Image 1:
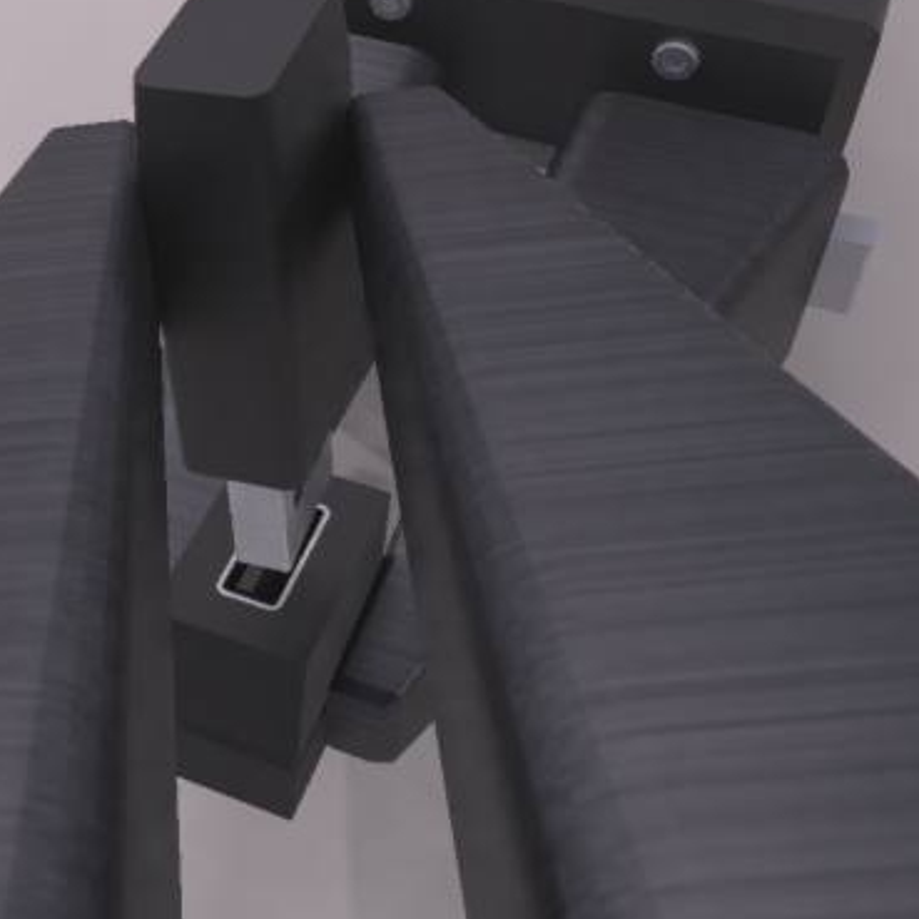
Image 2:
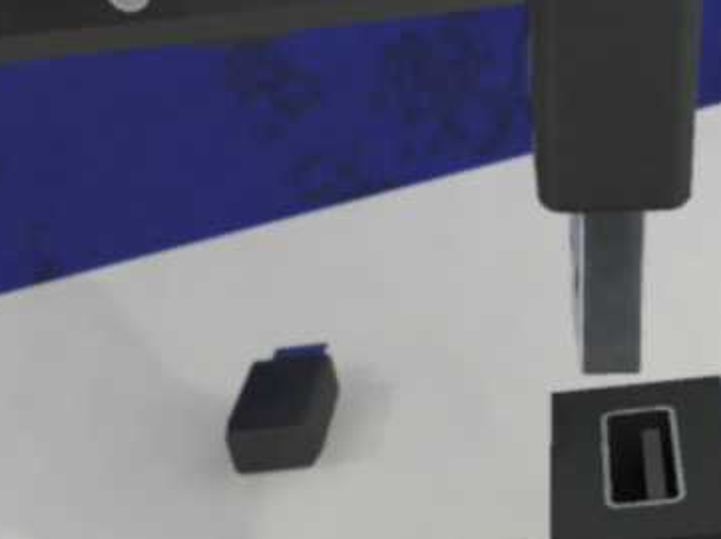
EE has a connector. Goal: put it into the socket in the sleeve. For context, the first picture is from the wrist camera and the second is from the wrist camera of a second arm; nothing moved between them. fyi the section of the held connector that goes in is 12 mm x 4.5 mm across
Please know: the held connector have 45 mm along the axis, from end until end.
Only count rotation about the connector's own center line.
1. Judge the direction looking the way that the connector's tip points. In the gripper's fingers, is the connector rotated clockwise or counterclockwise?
clockwise
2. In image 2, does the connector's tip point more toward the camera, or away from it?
away
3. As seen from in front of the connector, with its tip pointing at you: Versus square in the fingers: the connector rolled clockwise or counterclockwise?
counterclockwise
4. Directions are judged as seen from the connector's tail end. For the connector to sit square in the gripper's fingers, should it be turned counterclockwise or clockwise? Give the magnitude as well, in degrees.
counterclockwise, 23 deg
